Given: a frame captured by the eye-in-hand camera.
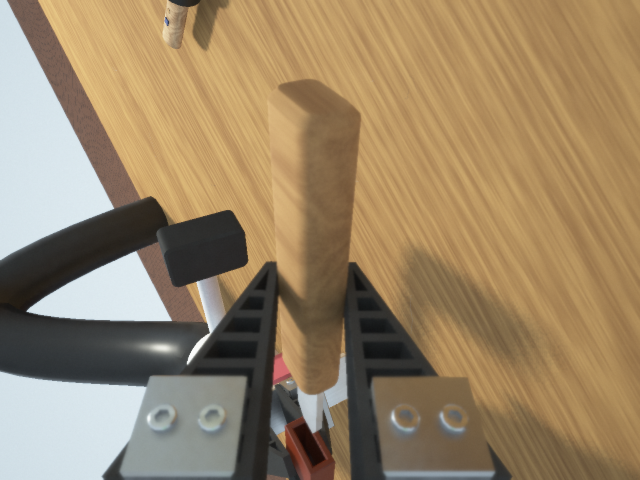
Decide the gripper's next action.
It's lined up and straight, so slide it straight in.

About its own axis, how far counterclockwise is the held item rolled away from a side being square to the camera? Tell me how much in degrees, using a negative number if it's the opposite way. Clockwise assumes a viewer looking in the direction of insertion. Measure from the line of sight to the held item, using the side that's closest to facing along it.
29

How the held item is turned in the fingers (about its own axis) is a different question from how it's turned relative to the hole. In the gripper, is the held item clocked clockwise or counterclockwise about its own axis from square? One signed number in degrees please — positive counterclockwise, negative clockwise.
29

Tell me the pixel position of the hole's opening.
(309, 442)

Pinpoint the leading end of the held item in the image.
(309, 424)

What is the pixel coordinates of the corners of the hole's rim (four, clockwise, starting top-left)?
(293, 427), (305, 421), (326, 458), (313, 466)

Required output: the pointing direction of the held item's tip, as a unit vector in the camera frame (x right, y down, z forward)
[-0.02, 0.76, 0.65]

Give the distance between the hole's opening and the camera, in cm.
18.6 cm

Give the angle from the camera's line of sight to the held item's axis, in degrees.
27

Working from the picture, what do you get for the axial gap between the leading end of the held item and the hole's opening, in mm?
14.9

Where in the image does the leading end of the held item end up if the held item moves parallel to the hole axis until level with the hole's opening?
(309, 443)
